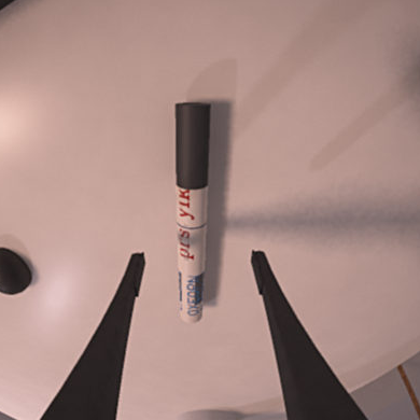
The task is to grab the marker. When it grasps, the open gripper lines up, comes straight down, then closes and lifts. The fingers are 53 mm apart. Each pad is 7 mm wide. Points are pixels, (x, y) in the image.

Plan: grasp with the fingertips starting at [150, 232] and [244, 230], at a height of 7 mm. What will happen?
It's held firmly, and lifts cleanly.
